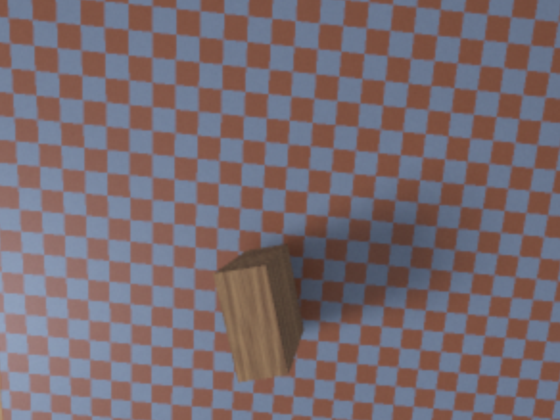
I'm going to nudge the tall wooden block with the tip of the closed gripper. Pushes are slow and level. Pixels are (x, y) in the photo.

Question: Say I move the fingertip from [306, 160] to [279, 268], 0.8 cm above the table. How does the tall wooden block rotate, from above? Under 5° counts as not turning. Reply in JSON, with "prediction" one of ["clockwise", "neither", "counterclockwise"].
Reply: {"prediction": "neither"}
